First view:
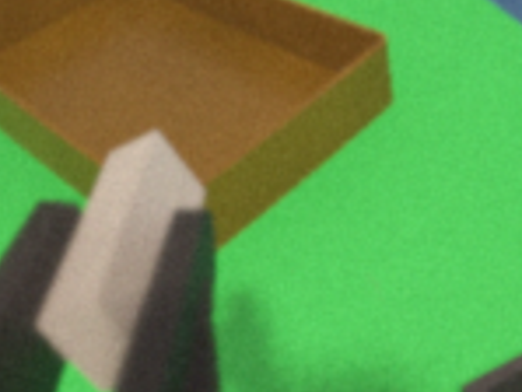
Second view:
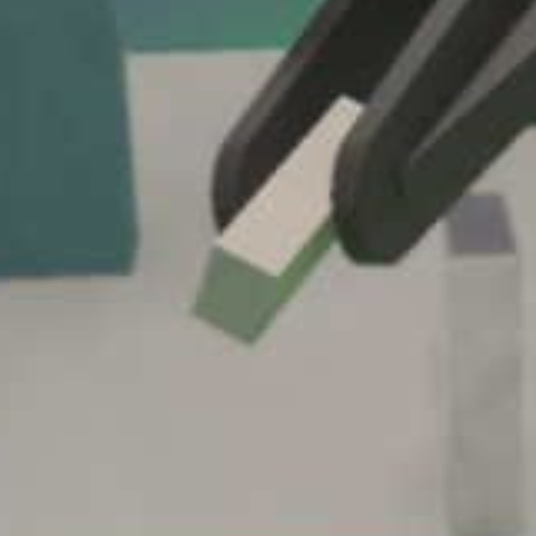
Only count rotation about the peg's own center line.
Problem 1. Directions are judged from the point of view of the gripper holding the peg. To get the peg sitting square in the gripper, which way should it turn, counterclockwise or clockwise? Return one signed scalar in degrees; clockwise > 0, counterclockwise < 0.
31.6
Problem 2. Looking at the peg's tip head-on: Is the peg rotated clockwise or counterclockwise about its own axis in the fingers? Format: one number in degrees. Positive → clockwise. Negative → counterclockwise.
31.6
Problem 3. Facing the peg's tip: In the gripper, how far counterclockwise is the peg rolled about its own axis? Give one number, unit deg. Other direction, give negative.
-31.6
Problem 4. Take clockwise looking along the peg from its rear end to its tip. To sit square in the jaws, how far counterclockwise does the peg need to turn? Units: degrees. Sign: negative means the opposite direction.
-31.6
